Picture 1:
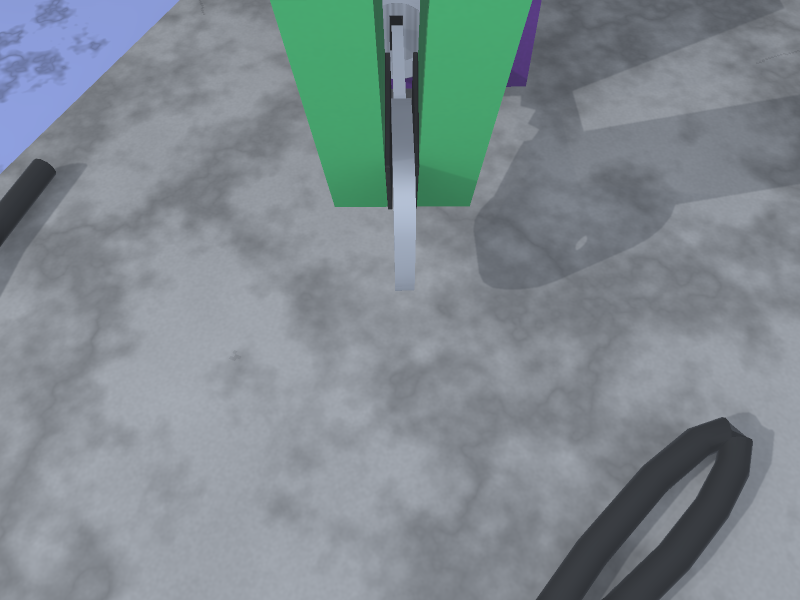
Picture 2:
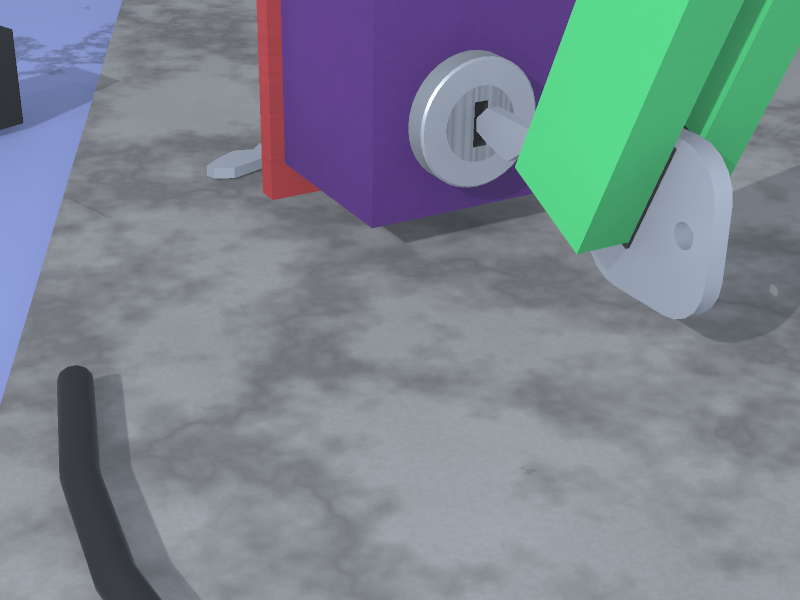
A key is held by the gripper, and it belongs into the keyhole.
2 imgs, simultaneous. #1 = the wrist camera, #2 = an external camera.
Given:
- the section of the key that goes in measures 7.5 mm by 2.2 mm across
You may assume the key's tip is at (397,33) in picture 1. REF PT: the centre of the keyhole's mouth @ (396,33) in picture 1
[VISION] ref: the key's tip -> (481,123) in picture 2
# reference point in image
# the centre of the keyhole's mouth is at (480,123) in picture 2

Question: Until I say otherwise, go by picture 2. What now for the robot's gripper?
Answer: It's lined up and straight, so guide it straight in.
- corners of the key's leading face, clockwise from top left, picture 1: (391,28), (402,28), (402,38), (391,38)
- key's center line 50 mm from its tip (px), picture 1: (403,217)
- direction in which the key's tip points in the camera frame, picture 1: [-0.02, -0.82, 0.57]
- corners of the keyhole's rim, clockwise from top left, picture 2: (474,102), (488,100), (486,145), (472,147)
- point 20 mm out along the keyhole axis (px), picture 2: (549,161)
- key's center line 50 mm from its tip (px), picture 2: (676,225)
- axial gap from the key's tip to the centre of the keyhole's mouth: 0.2 mm
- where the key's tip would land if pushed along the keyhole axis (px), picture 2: (481,123)
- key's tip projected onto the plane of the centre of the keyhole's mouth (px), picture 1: (397,32)
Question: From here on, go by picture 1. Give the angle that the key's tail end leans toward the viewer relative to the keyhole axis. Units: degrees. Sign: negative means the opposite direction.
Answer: 1
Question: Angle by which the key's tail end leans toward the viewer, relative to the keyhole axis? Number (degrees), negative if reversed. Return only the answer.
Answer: 1
